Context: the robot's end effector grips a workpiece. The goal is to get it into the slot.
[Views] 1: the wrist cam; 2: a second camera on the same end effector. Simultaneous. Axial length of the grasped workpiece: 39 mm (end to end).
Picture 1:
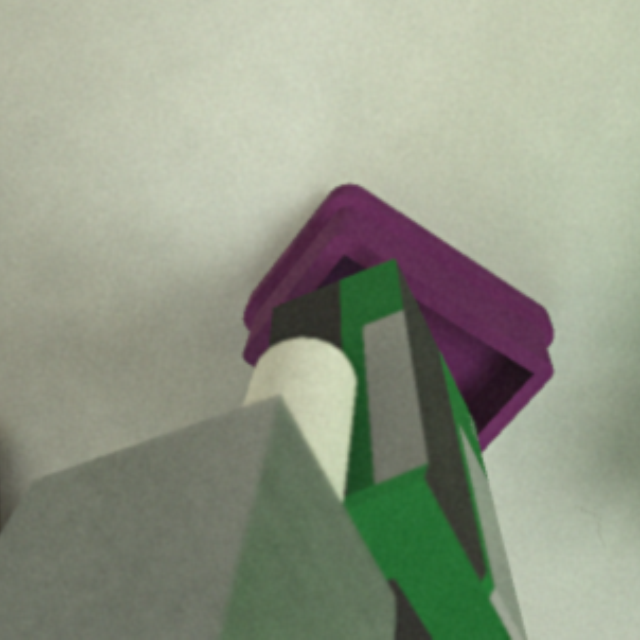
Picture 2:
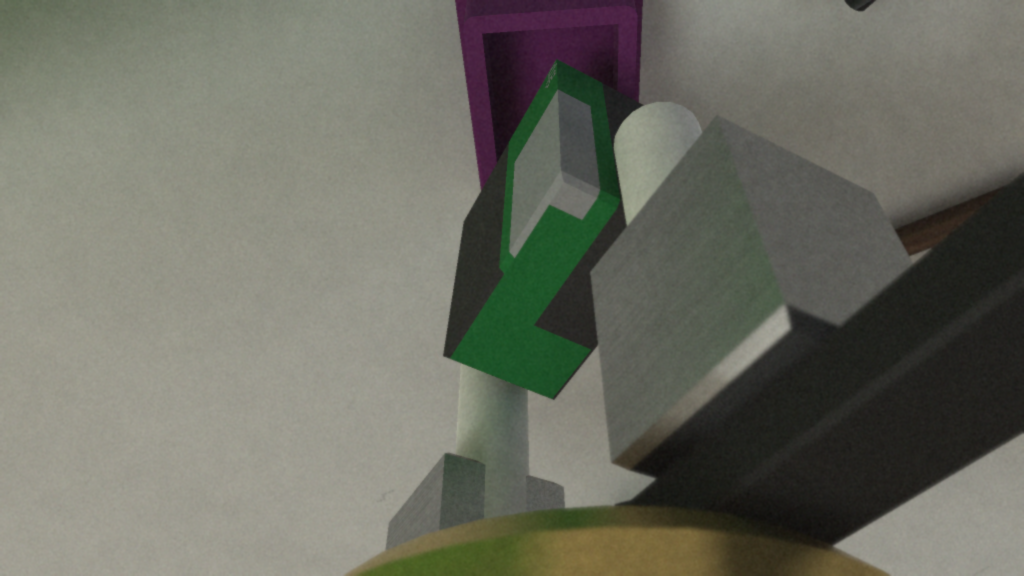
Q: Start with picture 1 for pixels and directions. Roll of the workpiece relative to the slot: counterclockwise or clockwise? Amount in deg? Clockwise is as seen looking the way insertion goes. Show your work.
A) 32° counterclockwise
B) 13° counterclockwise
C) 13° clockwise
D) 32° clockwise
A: Across its leading end, its midline runs from (328, 386) to (431, 344)
Matched to the slot, that would run from (347, 403) to (413, 326)
So it's rolled about 32° clockwise
Answer: D
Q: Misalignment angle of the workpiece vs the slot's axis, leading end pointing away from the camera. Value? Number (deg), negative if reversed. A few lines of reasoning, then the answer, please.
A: If it were straight, the workpiece would be seen about 37° from end-on
It's seen about 41° from end-on
Its back end leans 41 - 37 = 4° away from the camera, so its leading end points towards the camera
Answer: -4
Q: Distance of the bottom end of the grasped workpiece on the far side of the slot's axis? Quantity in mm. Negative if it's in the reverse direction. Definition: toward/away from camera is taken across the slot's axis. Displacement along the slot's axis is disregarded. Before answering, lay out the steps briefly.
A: Picture 1: leading end at (379, 365), slot at (402, 364)
Picture 2: leading end at (553, 166), slot at (554, 131)
Let g be the gap along the axis, d the offset away from picture 1's camera, and s the offset to the right in picture 1
s ≈ -3.5 mm
In picture 1 it looks 0.1 mm out along the axis: 0.6 g + 0.8 d + 0.02 s = 0.1
In picture 2 it looks 6.2 mm out along the axis: 0.54 g - 0.48 d - 0.69 s = 6.2
Solving: g = 4.3 mm, d = -3.0 mm
Answer: -3.0
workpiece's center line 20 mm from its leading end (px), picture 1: (390, 469)
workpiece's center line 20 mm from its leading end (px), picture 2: (555, 228)
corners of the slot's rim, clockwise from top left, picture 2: (482, 33), (618, 23), (615, 212), (503, 218)
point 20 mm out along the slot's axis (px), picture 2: (557, 200)
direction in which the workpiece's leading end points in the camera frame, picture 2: [0.03, -0.61, 0.79]
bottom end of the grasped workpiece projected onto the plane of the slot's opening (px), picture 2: (553, 152)
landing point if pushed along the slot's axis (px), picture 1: (380, 348)
